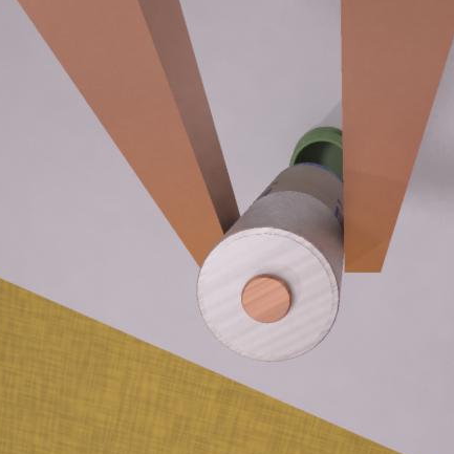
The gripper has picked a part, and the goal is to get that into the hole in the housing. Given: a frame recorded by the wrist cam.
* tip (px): [308, 203]
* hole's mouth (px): [321, 170]
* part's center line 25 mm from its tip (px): [298, 225]
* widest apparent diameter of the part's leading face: 82 px
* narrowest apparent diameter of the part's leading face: 79 px
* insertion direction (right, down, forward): [0.04, -0.29, 0.96]
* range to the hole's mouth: 22.3 cm
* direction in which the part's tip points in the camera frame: [0.05, -0.31, 0.95]
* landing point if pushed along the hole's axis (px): [321, 171]
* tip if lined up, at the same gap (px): [308, 202]
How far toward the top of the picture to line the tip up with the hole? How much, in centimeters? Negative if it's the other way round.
+0.02
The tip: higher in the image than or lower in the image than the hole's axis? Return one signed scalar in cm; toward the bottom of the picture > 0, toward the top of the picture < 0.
+0.02
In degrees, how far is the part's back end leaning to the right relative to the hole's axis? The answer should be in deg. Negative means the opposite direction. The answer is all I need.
-0.7
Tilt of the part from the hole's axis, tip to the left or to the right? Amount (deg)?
right, 0.7°
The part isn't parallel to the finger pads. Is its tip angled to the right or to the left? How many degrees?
right, 0.5°
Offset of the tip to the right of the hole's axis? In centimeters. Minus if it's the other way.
-0.01
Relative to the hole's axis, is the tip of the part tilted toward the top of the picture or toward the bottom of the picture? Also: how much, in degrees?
up, 1.3°
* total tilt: 1.5°
